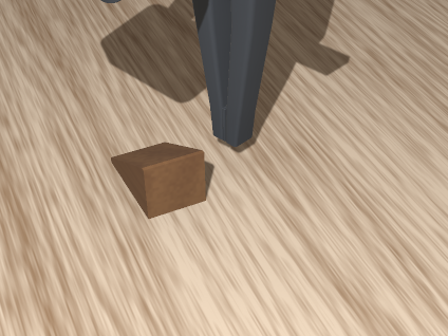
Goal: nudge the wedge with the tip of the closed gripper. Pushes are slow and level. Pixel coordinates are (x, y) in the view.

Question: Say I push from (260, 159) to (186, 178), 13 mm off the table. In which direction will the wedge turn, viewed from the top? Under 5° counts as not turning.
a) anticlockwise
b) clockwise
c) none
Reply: b
